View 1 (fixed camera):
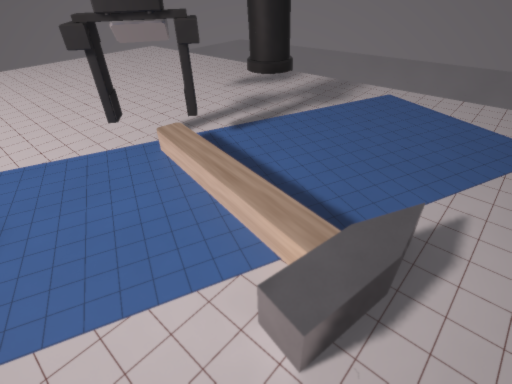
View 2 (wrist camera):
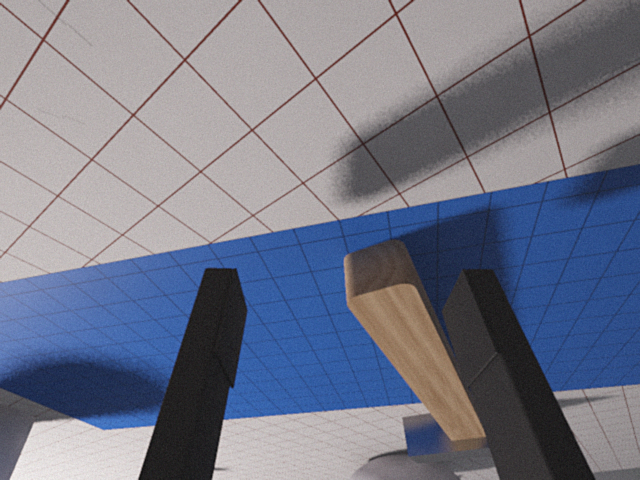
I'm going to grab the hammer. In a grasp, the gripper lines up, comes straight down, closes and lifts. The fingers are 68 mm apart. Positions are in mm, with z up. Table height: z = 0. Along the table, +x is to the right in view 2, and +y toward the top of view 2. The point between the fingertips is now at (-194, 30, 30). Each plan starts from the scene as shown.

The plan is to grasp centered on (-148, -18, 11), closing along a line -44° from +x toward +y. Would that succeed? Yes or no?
No

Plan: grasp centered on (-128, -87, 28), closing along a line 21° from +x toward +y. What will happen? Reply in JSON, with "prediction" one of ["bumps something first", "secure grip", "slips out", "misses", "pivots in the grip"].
{"prediction": "misses"}

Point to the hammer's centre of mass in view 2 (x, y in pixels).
(461, 428)
